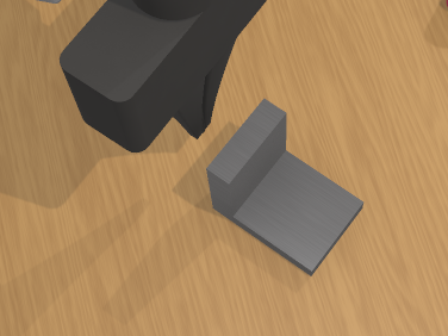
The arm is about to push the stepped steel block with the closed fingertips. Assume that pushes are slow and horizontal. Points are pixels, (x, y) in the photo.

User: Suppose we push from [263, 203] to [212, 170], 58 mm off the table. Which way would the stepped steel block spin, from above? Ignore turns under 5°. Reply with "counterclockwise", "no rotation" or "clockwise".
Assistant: clockwise
